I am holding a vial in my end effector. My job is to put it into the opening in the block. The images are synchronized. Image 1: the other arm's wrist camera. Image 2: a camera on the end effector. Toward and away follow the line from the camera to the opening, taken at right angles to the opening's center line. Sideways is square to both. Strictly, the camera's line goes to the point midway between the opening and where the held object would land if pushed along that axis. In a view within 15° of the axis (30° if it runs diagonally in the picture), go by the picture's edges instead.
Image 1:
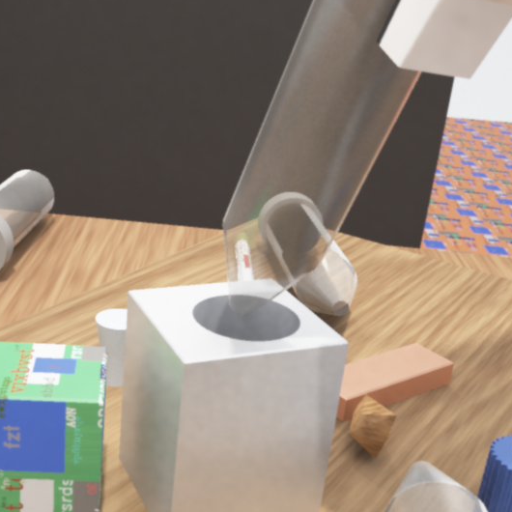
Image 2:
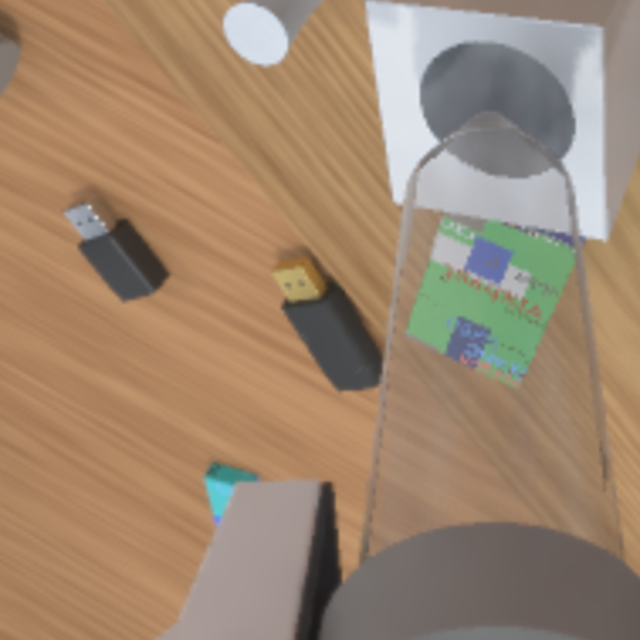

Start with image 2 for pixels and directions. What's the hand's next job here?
Tilt the vial's tail end 15° left and 15° to the far side, pivoting on its tip. Move the vial 1.6 mm to the near side. Then push it straight in.
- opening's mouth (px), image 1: (246,316)
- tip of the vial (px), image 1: (241,307)
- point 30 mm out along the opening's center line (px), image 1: (258,211)
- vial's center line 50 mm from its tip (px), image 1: (313,153)
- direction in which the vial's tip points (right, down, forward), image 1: [-0.28, 0.73, 0.62]
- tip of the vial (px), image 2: (489,127)
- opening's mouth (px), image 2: (495,112)
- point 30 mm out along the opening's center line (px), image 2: (433,218)
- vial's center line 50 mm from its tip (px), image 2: (490,311)
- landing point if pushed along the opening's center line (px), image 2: (494,118)
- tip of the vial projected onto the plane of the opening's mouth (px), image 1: (240,316)
